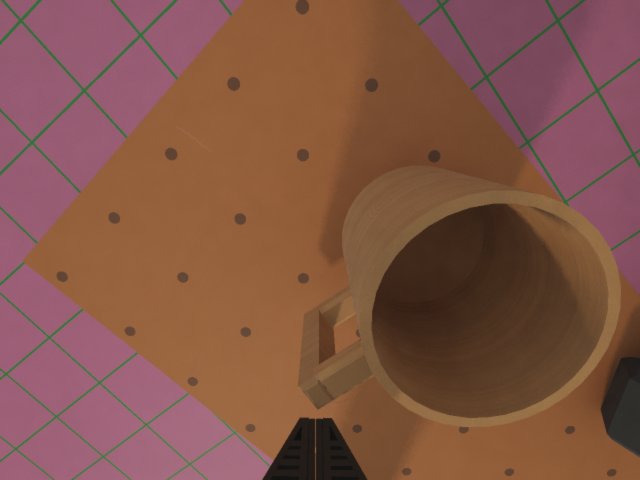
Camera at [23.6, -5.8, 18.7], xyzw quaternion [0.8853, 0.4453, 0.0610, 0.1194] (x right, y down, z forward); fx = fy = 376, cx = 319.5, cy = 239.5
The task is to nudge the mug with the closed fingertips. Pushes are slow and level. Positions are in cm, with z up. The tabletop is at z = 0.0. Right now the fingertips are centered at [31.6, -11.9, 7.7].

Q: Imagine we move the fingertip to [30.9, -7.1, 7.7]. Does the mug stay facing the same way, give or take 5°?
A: Yes
